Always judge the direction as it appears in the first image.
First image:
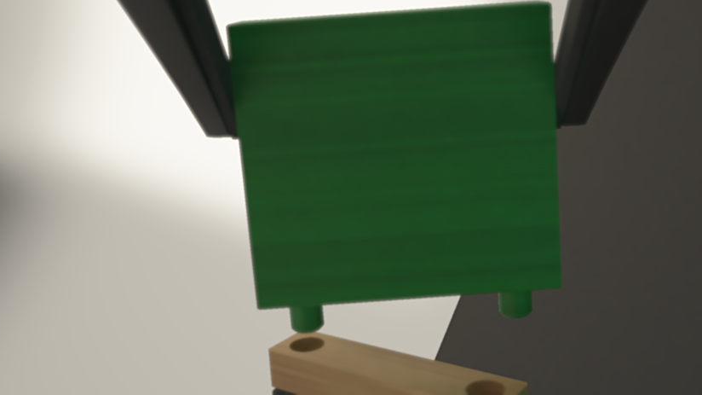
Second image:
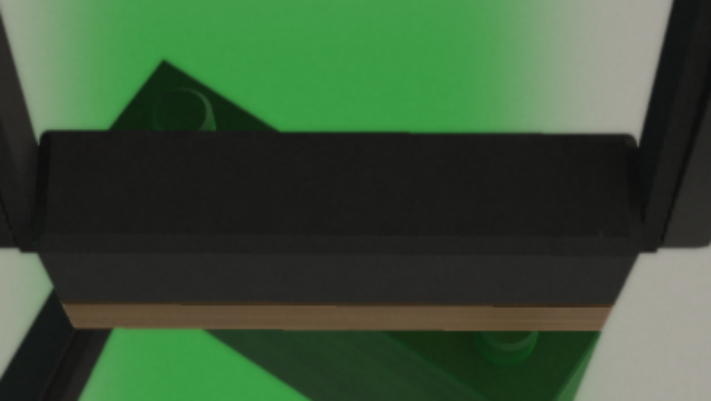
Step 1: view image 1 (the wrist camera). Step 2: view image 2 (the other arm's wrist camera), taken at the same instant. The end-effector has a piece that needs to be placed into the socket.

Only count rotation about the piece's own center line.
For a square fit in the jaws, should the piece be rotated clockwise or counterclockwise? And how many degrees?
0 deg
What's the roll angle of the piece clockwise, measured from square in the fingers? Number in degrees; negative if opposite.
0
